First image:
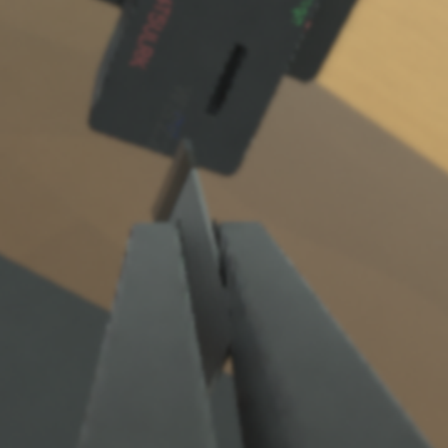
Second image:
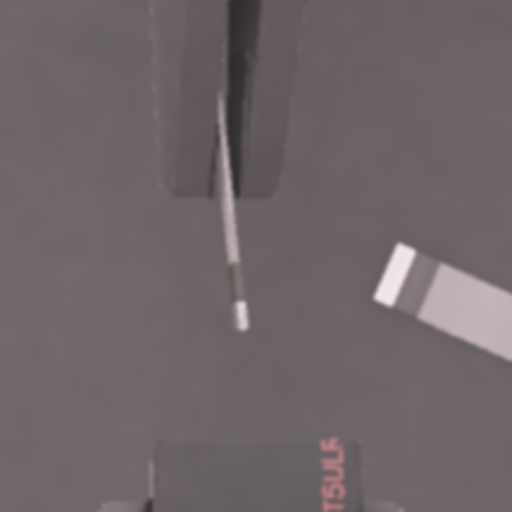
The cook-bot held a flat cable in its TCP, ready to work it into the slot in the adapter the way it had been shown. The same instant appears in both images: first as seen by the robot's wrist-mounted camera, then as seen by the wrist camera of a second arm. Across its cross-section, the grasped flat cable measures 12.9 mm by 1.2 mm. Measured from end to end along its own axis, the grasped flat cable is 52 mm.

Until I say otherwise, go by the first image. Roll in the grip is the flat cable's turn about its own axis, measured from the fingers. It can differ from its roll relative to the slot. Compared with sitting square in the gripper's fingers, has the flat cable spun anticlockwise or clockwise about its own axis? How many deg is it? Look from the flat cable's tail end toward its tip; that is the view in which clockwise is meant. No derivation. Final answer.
22 degrees clockwise
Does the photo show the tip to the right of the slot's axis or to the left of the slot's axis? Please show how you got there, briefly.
Tip at [170, 175], slot at [225, 81]
Gap along the axis ≈ 19.7 mm
Pushed straight in, it lands at [175, 108]
Its miss has a component of 48.4 px to the left
Scale that way ≈ 6.23 px/mm
Offset = 48.4 / 6.23 = 7.8 mm
=> Left
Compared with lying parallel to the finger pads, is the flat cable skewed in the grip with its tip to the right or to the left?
Left
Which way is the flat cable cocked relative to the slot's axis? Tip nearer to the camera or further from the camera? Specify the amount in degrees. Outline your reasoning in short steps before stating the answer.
If it were straight, the flat cable would be seen about 34° from end-on
It's seen about 28° from end-on
Its tail end leans 34 - 28 = 6° nearer to the camera, so its tip points further from the camera
=> 6 degrees further
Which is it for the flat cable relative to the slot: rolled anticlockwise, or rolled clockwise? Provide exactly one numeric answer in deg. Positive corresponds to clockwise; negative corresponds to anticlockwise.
1
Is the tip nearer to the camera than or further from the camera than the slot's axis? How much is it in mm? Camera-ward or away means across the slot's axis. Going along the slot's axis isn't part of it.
5.4 mm further
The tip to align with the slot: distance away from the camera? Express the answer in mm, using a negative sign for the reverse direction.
-5.4
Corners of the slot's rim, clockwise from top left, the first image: [235, 44], [247, 48], [215, 117], [203, 113]
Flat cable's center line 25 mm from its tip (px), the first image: [189, 261]
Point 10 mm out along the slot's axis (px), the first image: [224, 113]
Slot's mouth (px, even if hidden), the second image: [209, 456]
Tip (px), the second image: [241, 329]
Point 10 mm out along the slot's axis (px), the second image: [207, 387]
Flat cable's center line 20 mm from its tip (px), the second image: [227, 199]
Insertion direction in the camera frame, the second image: [0.02, 0.99, -0.16]
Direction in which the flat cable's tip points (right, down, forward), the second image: [0.11, 0.99, -0.01]
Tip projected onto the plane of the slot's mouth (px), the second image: [243, 459]
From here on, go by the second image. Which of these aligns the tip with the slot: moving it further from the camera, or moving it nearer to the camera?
Nearer
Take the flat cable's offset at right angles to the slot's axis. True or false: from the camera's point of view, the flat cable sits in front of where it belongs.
False
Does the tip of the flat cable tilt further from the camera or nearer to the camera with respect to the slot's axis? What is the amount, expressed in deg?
9 degrees further
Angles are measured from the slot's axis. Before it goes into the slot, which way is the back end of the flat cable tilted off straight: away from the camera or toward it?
The back end is tilted 9° toward the camera.
